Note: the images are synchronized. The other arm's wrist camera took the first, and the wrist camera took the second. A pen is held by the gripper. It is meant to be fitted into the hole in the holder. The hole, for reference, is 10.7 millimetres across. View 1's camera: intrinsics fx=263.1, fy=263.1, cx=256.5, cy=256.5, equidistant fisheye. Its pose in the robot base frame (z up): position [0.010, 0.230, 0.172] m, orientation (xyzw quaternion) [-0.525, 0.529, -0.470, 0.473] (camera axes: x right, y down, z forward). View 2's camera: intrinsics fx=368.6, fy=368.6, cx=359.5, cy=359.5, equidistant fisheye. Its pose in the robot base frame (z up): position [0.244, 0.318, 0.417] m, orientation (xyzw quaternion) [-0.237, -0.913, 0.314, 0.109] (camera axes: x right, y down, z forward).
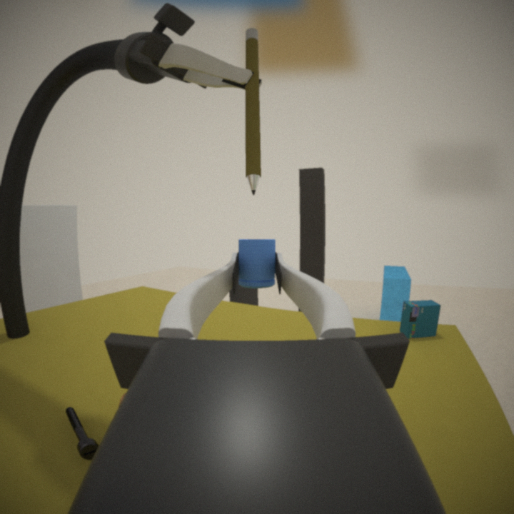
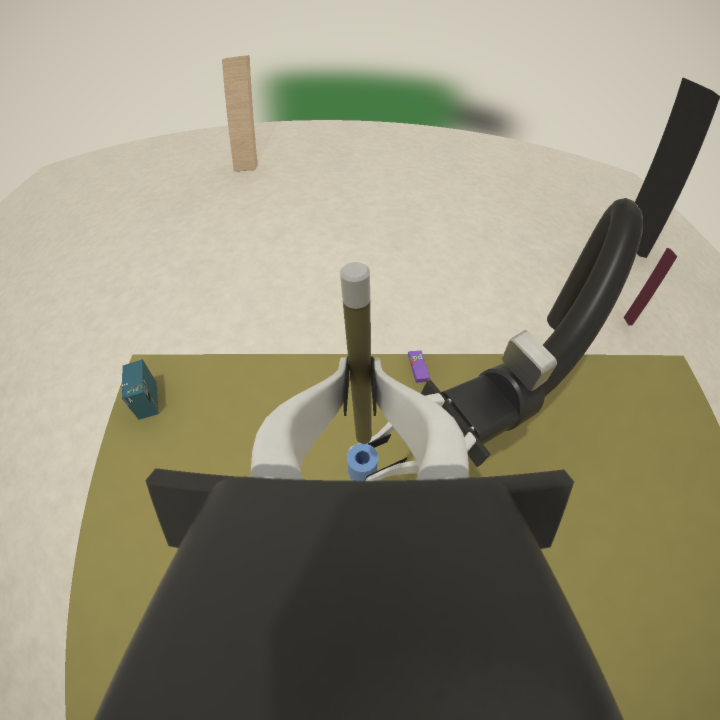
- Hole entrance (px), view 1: (257, 239)
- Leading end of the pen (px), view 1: (253, 195)
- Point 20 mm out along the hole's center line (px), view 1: (257, 207)
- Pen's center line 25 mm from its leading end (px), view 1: (253, 158)
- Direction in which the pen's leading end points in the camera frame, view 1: [0.01, 1.00, 0.01]
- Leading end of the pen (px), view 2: (364, 444)
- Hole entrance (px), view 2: (362, 457)
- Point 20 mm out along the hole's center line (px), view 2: (362, 446)
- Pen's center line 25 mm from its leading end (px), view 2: (363, 428)
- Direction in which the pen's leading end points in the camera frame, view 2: [0.03, 0.58, 0.81]
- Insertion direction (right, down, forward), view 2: [0.00, 0.61, 0.79]
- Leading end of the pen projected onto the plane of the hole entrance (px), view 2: (363, 459)
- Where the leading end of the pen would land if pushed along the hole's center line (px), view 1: (253, 239)
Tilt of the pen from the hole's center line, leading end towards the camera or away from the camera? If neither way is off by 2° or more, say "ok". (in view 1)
Towards
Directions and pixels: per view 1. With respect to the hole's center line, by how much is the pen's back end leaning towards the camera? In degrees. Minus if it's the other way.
-3
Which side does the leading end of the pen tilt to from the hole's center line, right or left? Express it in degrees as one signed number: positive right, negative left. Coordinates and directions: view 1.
1
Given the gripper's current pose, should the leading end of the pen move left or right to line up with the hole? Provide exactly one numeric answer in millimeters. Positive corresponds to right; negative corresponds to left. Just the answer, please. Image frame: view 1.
2.1
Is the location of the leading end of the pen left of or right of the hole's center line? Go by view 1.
Left
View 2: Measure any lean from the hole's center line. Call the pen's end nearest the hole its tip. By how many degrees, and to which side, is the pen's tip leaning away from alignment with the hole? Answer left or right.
2 degrees, right
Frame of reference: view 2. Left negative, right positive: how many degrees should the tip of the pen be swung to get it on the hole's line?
-2°
